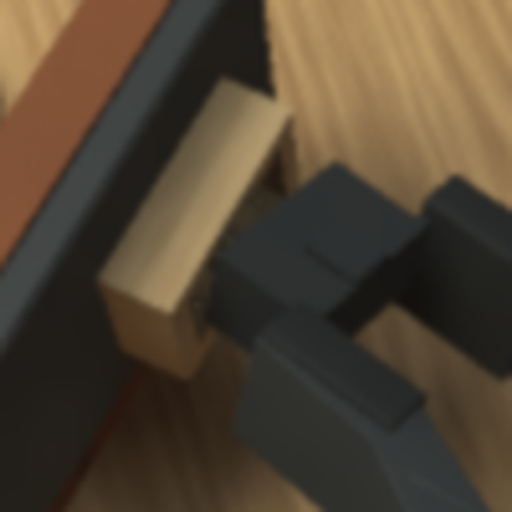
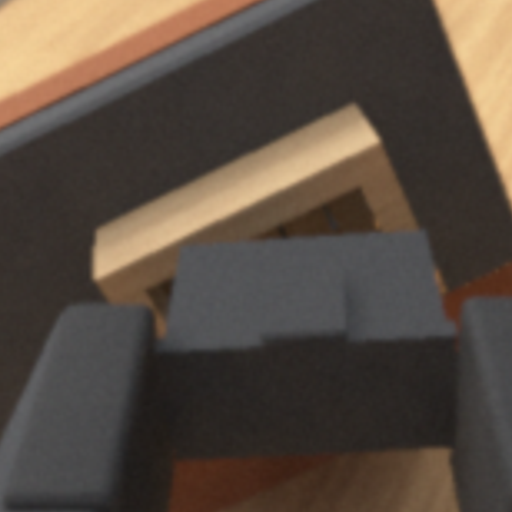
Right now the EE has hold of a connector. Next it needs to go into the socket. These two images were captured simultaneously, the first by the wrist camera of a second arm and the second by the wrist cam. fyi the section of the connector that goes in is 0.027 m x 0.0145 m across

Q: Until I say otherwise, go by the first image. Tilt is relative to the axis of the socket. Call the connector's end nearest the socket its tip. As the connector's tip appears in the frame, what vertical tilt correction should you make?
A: Tip tilted down
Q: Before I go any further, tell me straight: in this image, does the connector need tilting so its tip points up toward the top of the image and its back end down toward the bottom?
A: No
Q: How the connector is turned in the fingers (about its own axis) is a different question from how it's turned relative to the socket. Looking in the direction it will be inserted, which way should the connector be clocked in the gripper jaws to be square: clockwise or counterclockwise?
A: Clockwise
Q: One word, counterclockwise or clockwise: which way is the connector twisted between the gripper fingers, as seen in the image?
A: counterclockwise
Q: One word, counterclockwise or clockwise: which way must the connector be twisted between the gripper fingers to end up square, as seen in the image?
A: clockwise
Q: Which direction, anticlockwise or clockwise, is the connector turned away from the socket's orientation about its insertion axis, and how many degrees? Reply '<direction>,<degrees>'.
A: clockwise,19
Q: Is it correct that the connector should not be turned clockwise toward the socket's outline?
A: Yes
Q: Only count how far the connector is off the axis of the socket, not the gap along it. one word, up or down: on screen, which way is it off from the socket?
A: up
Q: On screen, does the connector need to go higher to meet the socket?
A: No
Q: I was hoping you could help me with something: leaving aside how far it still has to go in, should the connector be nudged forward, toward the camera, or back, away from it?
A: forward
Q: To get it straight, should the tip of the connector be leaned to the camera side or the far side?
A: Lean it 4° to the camera side.
